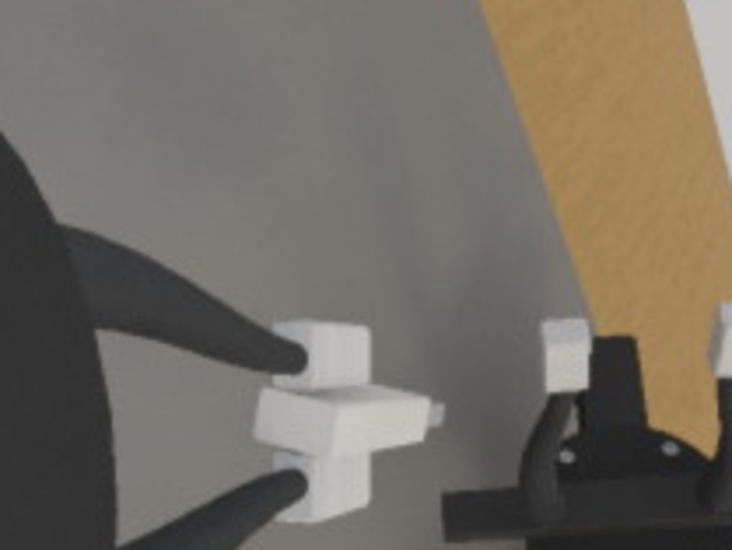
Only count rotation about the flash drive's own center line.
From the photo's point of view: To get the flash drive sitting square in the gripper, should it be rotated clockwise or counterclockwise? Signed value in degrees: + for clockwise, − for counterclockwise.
-11
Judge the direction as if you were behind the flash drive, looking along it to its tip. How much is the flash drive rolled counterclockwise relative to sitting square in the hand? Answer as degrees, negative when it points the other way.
-11
